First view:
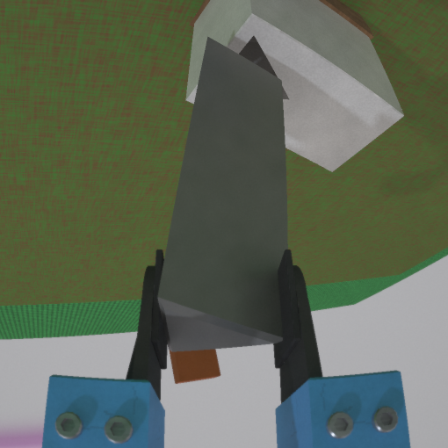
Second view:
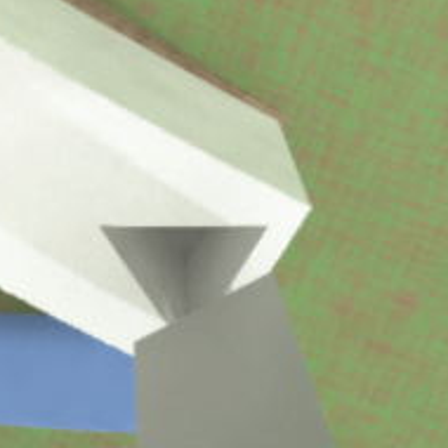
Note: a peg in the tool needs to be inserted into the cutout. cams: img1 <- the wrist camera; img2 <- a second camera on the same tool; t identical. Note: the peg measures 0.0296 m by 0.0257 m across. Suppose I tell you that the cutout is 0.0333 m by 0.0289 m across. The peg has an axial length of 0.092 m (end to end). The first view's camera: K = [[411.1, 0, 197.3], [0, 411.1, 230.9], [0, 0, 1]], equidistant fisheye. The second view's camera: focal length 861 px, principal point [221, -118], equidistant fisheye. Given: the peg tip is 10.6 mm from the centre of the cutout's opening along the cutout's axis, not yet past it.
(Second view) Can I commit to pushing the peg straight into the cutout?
Not yet. Tilt the peg's tail end 4° to the left and 3° nearer to the camera, pivoting on its tip. Roll it 30° clockwise, as seen from its tail end. Move the peg 7.0 mm to the left and 9.6 mm nearer to the camera. Then push it straight in.
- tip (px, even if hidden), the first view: [232, 73]
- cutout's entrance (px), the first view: [249, 77]
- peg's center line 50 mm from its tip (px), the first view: [221, 180]
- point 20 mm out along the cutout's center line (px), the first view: [252, 112]
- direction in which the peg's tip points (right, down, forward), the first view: [0.11, -0.82, 0.56]
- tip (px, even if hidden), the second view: [223, 335]
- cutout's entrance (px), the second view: [184, 270]
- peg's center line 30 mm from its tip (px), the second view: [243, 430]
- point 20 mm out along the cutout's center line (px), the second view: [184, 317]
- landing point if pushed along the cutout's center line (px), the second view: [221, 310]
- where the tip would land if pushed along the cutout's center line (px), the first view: [231, 56]
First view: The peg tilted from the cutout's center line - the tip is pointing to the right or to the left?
right
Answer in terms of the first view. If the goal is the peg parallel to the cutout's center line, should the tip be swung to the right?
no
